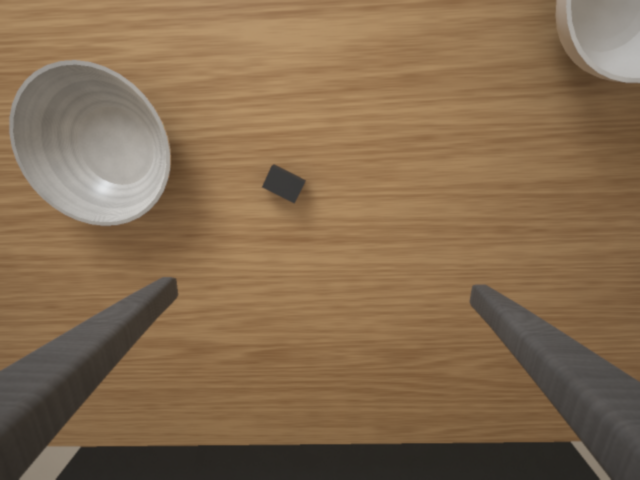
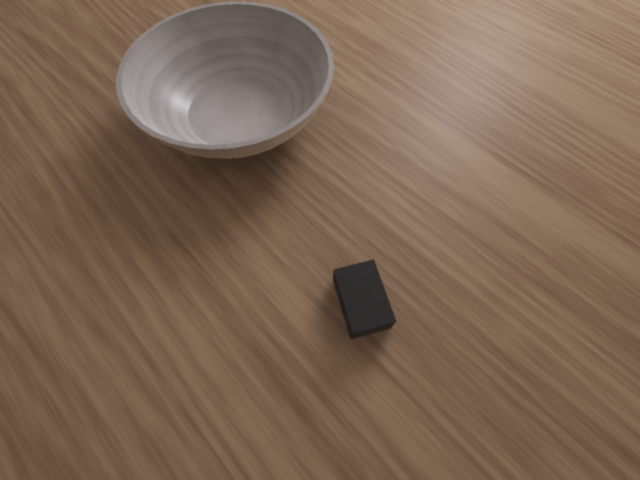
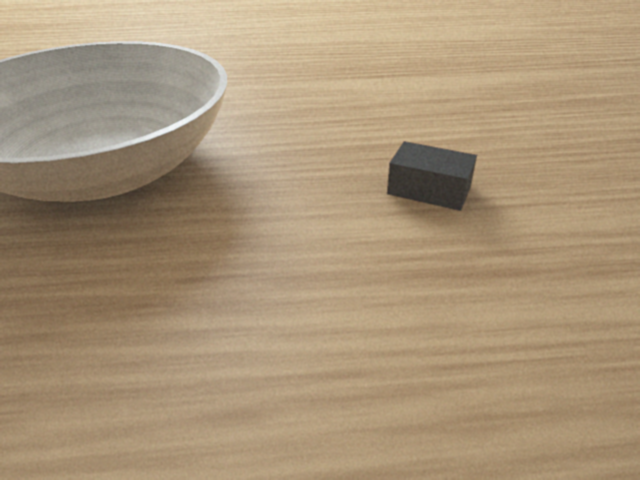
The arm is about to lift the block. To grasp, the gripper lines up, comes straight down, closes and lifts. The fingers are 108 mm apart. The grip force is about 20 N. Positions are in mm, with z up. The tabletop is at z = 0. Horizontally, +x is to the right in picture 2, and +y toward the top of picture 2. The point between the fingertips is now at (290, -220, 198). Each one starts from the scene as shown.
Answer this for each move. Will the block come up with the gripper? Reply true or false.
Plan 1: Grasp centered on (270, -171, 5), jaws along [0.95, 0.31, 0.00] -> true
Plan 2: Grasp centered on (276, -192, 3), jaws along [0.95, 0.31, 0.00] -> true
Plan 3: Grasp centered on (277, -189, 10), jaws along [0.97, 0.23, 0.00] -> true
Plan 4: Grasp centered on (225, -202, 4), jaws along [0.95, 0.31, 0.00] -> false
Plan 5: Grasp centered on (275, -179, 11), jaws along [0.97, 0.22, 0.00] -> true
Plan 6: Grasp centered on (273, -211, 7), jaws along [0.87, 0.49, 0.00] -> false
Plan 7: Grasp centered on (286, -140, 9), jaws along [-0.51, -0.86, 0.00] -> false
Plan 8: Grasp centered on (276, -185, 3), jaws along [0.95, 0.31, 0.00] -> true
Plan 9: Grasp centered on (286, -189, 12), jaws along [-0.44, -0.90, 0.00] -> false
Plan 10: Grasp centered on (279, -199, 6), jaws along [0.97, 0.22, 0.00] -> true
